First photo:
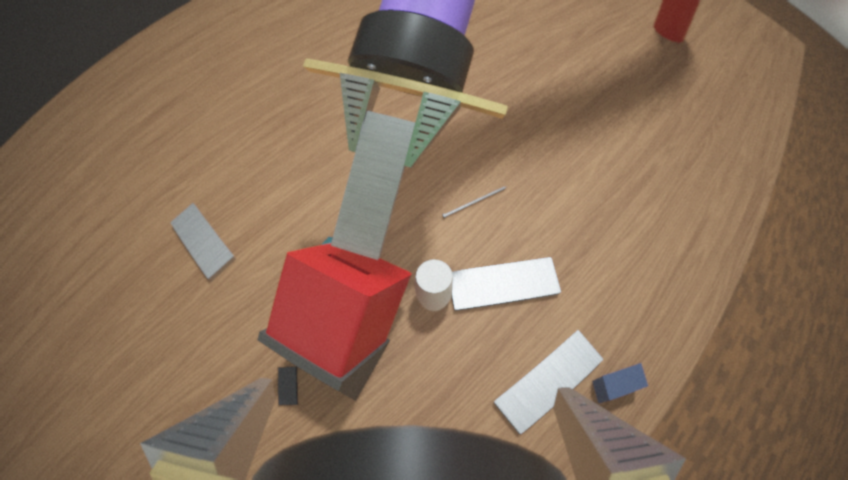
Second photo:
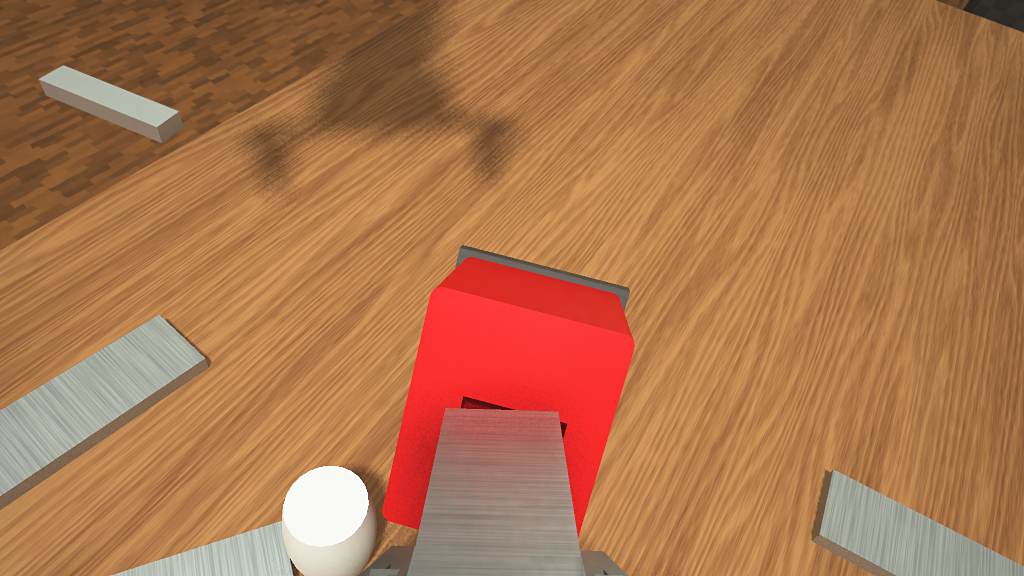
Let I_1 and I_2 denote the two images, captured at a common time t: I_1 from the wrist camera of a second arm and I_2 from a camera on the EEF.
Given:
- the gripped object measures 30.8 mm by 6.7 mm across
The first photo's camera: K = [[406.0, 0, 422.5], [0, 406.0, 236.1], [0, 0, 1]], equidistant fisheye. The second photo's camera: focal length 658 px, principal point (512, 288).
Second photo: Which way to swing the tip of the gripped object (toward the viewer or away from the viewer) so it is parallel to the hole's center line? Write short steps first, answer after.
If it were straight, the gripped object would be seen about 24° from end-on
It's seen about 27° from end-on
Its back end leans 27 - 24 = 3° away from the viewer, so its tip points toward the viewer
So: away

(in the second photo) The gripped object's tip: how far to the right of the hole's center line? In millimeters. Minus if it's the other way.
-3.0

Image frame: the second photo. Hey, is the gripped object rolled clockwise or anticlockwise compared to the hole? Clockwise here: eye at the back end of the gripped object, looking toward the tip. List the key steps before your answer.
Across its tip, its midline runs from (445, 419) to (557, 422)
Matched to the hole, that would run from (446, 408) to (555, 432)
So it's rolled about 12° anticlockwise
So: anticlockwise

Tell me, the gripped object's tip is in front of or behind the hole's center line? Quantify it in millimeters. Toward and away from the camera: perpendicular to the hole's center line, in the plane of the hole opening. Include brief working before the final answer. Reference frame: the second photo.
The second photo: tip at (501, 420), hole at (512, 420)
The first photo: tip at (355, 252), hole at (348, 264)
Let g be the gap along the axis, d the offset away from the second photo's camera, and s the offset to the right in the second photo
s ≈ -3.0 mm
In the second photo it looks 0.6 mm out along the axis: 0.4 g + 0.92 d + 0.02 s = 0.6
In the first photo it looks 8.3 mm out along the axis: 0.95 g + 0.29 d + 0.11 s = 8.3
Solving: g = 10.2 mm, d = -3.7 mm
So: in front, 3.7 mm

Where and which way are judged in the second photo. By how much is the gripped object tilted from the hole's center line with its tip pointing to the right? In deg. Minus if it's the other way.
-6

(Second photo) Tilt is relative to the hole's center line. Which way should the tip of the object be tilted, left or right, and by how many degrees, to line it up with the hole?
Right, 6 degrees
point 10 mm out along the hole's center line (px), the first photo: (353, 249)
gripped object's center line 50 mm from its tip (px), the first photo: (376, 173)
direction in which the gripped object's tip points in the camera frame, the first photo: [-0.27, 0.96, 0.12]
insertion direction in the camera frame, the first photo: [-0.35, 0.92, 0.19]
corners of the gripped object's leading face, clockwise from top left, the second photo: (445, 407), (558, 411), (557, 433), (445, 430)
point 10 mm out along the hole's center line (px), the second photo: (509, 435)
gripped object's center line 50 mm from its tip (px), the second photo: (498, 535)
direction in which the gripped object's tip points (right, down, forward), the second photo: [0.00, -0.27, 0.96]
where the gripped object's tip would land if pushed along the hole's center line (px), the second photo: (505, 406)
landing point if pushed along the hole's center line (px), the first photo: (350, 266)
